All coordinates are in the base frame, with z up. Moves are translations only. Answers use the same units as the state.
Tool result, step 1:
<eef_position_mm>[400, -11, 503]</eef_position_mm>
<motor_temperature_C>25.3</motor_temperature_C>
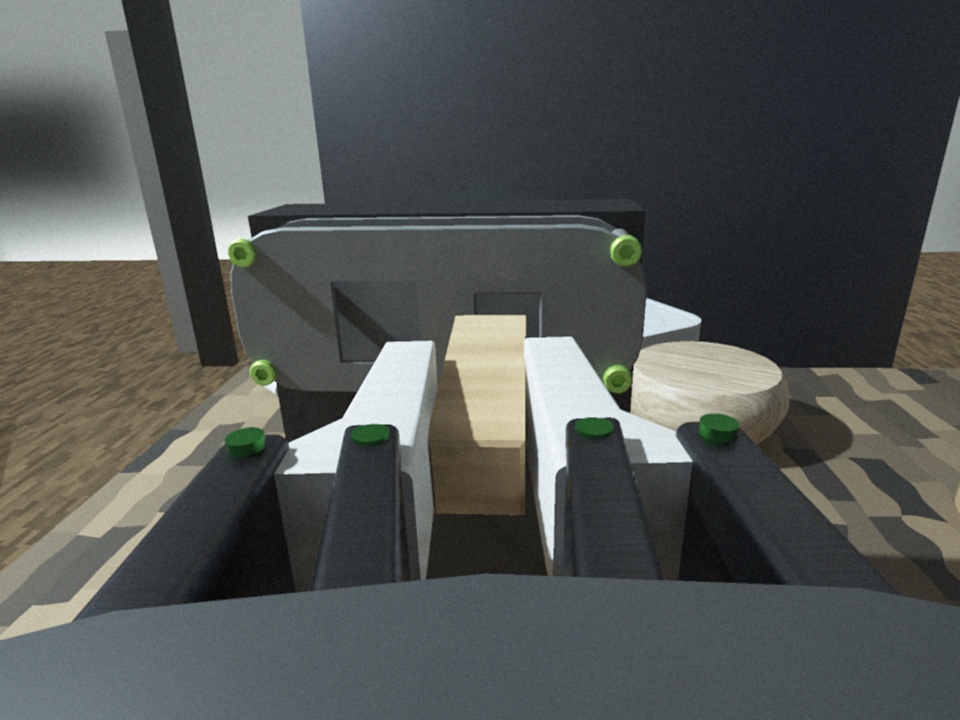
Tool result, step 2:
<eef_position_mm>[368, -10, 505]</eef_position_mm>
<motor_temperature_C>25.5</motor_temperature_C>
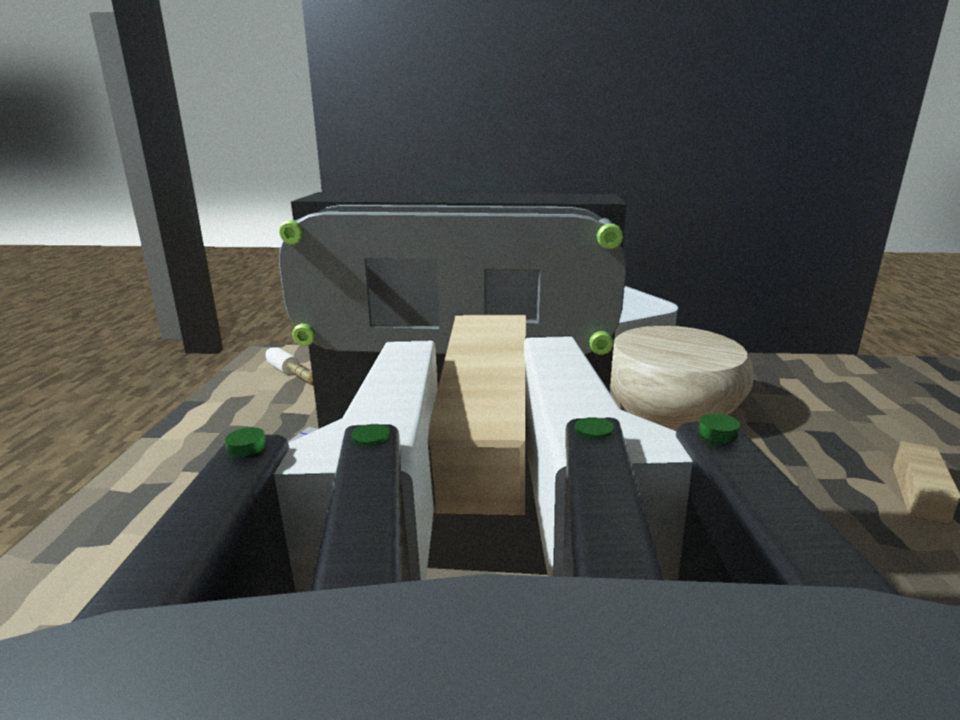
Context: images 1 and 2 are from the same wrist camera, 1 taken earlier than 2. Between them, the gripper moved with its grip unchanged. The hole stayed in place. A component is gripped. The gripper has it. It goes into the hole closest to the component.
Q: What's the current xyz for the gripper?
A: [368, -10, 505]

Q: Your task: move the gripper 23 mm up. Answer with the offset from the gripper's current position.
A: [0, 0, 23]
